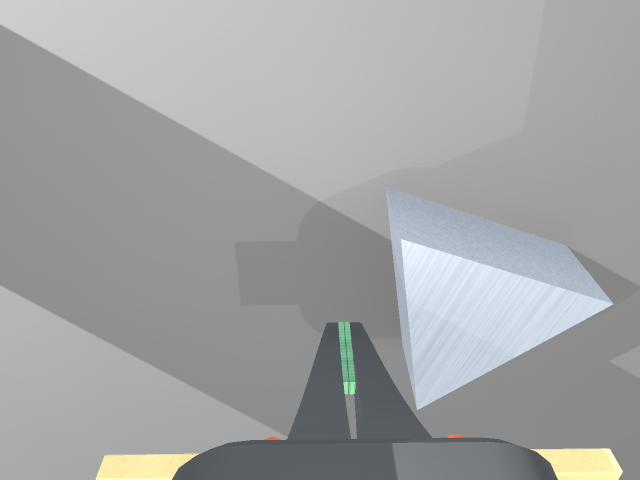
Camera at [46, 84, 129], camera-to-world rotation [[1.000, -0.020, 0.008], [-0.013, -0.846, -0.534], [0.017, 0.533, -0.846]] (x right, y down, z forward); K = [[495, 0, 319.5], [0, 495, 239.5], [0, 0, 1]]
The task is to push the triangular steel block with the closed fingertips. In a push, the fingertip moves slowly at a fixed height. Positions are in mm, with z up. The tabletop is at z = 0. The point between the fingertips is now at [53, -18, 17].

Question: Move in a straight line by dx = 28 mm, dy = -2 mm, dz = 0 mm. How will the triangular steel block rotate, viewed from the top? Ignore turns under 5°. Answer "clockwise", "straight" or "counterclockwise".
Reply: counterclockwise

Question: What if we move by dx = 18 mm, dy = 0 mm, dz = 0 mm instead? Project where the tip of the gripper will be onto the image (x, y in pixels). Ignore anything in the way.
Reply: [404, 325]
